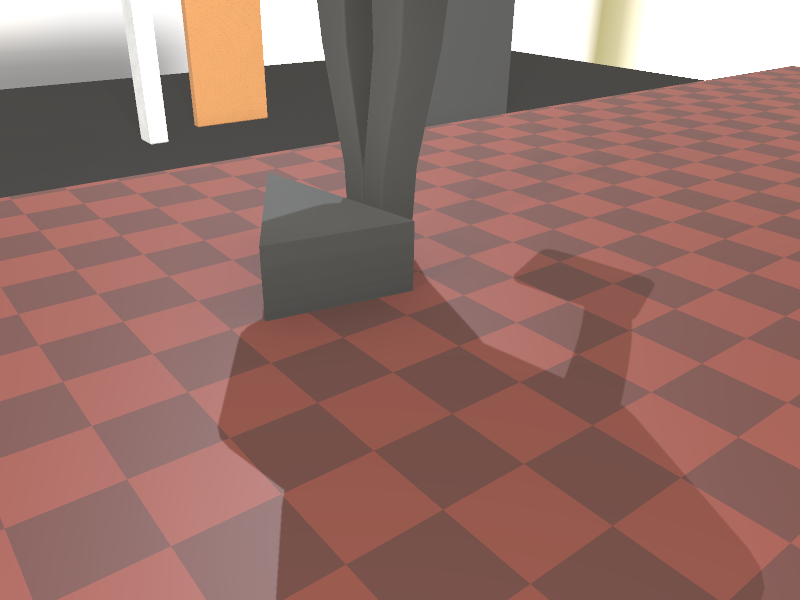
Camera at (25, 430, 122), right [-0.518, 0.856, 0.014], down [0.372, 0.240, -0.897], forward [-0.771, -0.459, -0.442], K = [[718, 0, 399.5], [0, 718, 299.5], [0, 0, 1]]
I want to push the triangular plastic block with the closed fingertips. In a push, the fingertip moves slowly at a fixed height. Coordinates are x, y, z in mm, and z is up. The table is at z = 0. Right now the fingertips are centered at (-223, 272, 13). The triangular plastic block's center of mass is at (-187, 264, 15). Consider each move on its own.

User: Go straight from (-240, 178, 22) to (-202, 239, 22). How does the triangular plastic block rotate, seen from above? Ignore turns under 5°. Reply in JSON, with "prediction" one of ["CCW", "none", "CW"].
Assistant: {"prediction": "none"}

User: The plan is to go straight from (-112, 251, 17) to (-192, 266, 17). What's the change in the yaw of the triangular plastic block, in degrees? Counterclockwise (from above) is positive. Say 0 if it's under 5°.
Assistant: 39

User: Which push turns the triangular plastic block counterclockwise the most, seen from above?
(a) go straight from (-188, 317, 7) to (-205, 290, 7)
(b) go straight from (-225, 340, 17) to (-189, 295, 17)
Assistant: (a)

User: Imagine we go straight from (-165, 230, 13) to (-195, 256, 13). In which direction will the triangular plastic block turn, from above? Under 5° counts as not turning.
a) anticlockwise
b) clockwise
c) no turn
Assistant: b
